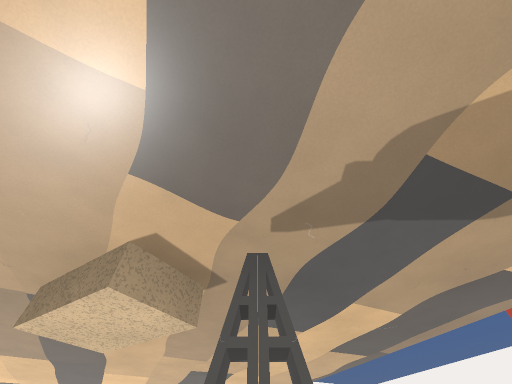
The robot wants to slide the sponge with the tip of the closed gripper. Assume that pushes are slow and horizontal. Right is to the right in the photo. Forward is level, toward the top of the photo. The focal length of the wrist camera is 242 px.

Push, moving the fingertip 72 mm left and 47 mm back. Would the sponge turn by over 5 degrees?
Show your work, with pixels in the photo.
The push goes from (257, 259) to (139, 302).
In the photo, it goes mostly left.
The center of mass is at (114, 305). Projected to the push's height, it's at (111, 312).
The push's line passes through the center of mass.
Pushing left, through the center of mass, slides it with almost no turn.
Answer: No.
